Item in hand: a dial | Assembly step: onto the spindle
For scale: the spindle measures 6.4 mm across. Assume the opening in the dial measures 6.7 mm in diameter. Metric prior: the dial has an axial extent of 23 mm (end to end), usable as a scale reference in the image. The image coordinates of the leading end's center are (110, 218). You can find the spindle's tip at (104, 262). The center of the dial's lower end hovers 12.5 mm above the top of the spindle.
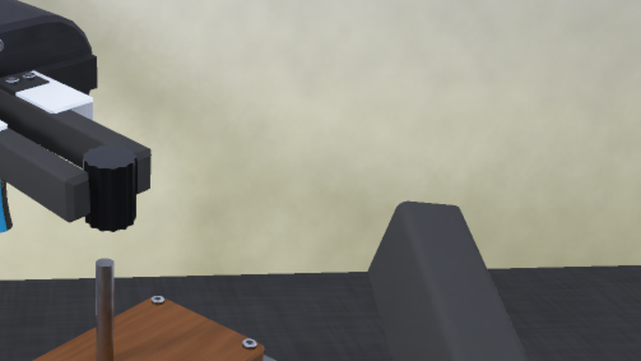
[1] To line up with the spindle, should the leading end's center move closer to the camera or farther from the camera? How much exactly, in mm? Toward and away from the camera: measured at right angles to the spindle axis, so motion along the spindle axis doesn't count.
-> Closer, 8.5 mm
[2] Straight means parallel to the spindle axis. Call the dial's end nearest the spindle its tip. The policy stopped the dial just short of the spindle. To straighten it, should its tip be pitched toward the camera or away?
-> Its tip should be pitched toward the camera.
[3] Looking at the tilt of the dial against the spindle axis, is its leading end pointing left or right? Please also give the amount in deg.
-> Right, 1 degree
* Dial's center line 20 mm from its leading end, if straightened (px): (110, 162)
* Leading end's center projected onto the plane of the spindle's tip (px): (110, 251)
